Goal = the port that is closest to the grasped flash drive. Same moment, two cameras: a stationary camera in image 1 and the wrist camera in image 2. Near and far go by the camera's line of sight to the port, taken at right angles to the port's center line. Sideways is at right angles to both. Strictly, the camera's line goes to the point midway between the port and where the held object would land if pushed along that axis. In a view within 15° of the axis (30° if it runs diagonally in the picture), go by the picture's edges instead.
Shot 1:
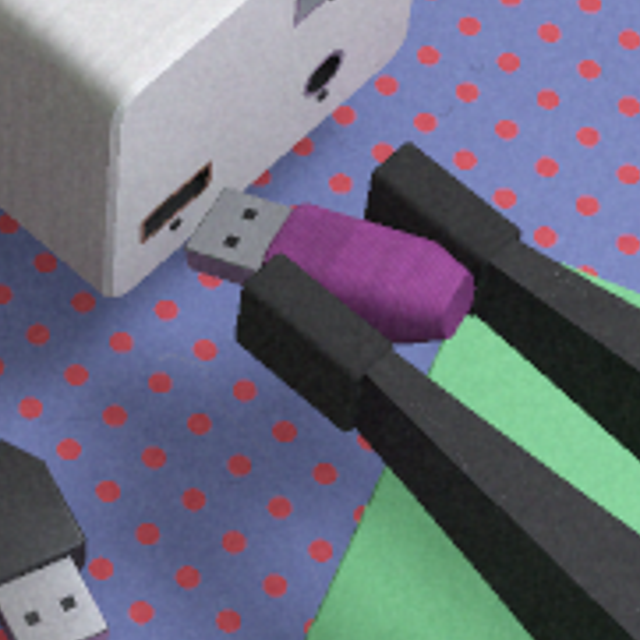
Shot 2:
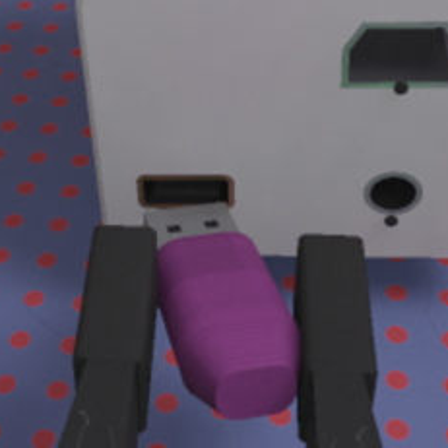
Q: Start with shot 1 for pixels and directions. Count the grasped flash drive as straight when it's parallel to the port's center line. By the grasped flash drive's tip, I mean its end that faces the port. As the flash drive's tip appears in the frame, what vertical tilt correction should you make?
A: Tip tilted up
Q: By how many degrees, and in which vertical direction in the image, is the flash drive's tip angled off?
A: 21° down
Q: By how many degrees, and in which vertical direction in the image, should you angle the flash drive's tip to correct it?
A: 21° up
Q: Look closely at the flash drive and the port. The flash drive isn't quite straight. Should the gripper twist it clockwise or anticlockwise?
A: anticlockwise
